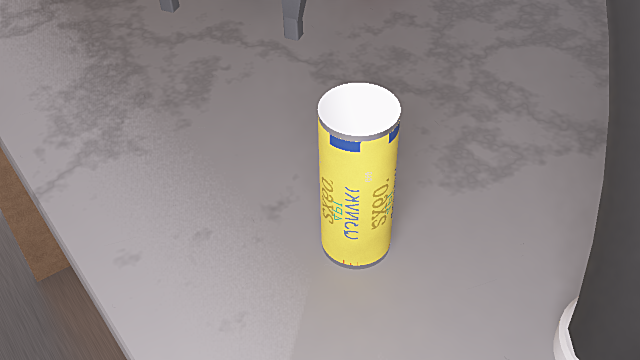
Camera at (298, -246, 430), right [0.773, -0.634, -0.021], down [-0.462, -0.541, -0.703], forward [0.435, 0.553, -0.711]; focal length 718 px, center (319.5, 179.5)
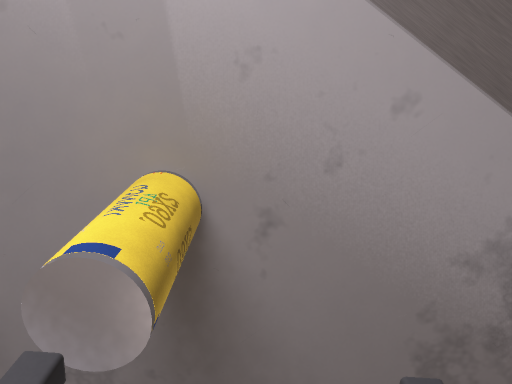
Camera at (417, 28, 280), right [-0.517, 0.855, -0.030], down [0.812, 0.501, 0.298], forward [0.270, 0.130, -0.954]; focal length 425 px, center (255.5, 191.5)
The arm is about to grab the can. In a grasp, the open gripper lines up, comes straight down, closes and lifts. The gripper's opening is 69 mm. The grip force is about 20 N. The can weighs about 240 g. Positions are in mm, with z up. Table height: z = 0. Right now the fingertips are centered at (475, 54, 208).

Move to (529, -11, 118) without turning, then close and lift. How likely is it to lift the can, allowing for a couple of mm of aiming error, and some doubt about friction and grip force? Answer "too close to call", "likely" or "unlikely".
unlikely

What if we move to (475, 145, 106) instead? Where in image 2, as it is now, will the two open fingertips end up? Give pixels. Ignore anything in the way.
(343, 302) and (492, 312)

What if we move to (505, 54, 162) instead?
(92, 337) and (301, 351)

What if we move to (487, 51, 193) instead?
(62, 353) and (338, 372)

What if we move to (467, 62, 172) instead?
(157, 274) and (399, 290)
